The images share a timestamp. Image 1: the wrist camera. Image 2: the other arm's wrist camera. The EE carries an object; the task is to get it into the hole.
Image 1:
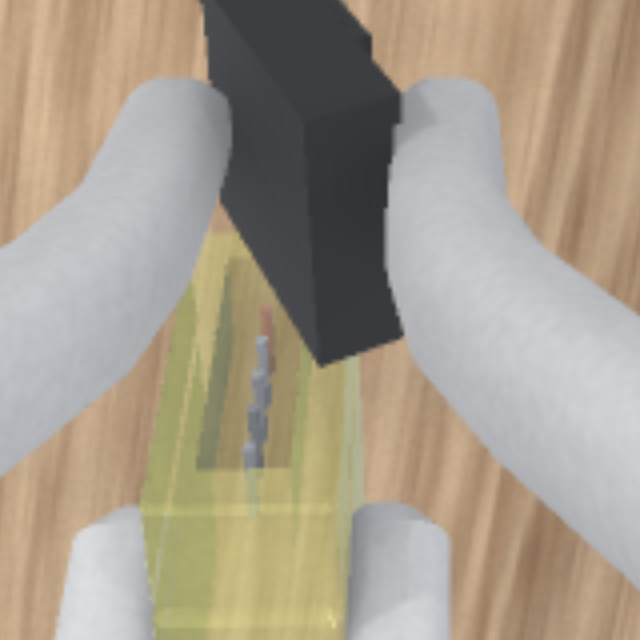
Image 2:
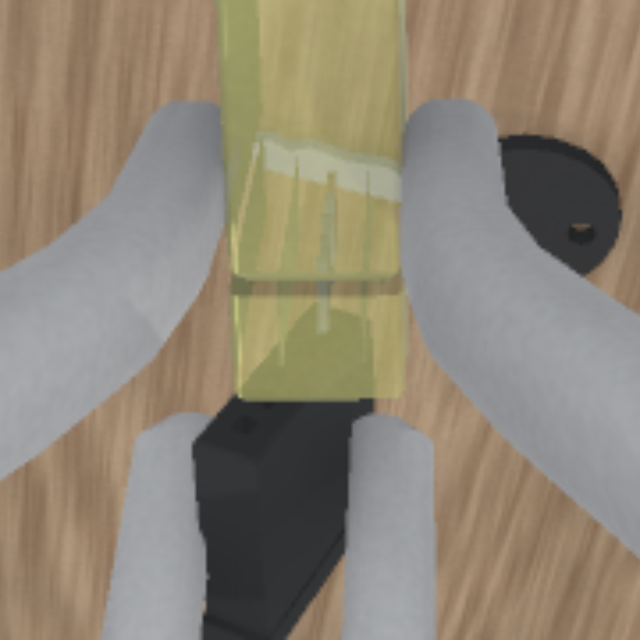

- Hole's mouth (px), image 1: (256, 356)
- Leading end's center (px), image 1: (306, 269)
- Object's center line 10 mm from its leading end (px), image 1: (297, 138)
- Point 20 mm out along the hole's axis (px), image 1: (238, 108)
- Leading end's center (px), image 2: (286, 375)
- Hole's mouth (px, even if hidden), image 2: (329, 300)
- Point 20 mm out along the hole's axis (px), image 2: (335, 524)
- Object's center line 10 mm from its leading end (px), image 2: (293, 480)
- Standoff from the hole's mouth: 7 mm
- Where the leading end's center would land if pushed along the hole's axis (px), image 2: (283, 297)
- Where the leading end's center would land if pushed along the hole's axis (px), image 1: (311, 349)

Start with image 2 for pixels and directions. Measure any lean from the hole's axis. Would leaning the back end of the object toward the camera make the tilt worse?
No

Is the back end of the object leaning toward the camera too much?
No

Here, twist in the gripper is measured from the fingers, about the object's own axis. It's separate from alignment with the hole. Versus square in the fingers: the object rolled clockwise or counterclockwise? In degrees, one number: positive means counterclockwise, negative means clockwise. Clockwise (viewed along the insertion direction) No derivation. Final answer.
26

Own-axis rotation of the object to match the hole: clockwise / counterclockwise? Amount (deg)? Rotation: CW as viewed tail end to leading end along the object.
26° clockwise

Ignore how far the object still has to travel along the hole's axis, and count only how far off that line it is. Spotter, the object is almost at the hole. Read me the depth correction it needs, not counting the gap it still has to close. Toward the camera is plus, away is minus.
+1 mm

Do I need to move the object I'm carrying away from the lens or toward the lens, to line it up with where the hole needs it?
I need to move it toward the lens.
